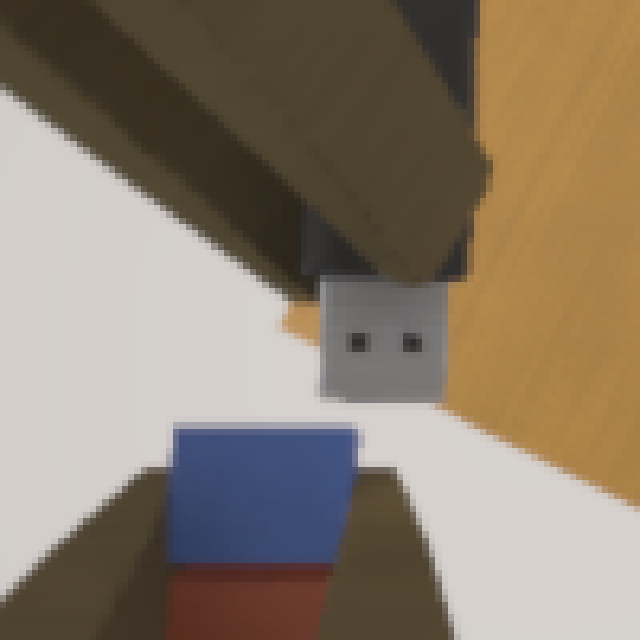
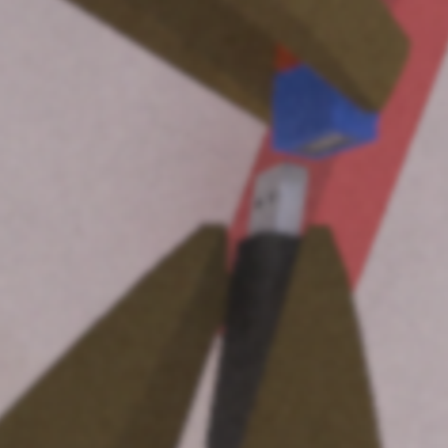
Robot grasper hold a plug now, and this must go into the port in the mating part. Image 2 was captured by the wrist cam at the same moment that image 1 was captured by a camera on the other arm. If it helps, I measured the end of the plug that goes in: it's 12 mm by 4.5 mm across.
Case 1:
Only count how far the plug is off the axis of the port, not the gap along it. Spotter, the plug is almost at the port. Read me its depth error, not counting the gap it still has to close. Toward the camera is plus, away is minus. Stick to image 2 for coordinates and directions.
-8.7 mm
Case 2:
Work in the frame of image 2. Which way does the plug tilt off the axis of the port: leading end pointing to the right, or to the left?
right
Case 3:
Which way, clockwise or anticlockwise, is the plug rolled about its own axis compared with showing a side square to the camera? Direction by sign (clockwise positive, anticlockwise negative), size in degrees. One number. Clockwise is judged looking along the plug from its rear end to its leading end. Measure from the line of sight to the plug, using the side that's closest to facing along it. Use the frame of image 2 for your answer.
22
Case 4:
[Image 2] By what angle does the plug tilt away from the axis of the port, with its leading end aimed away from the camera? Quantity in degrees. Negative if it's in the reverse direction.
1
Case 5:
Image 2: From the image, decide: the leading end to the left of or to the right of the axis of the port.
left
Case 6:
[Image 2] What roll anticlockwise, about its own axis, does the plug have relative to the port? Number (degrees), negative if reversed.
10
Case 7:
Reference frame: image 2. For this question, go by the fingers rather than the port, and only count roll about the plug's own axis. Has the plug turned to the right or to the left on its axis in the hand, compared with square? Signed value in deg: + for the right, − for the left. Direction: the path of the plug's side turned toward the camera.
31
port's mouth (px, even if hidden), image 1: (268, 428)
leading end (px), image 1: (381, 402)
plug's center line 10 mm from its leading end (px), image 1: (384, 298)
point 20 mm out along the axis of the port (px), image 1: (271, 223)
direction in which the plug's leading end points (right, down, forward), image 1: [-0.03, 1.00, 0.00]
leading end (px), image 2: (282, 171)
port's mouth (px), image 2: (323, 145)
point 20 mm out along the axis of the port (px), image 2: (318, 266)
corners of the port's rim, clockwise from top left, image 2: (289, 149), (334, 134), (359, 140), (313, 155)
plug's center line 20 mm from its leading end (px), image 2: (265, 286)
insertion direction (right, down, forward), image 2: [0.02, -0.97, 0.25]
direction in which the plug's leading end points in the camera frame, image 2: [0.10, -0.96, 0.28]
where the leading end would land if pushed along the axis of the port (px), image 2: (283, 157)
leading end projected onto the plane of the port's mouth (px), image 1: (381, 427)
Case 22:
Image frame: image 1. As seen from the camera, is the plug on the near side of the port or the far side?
near
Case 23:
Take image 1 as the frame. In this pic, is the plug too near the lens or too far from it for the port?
Too near
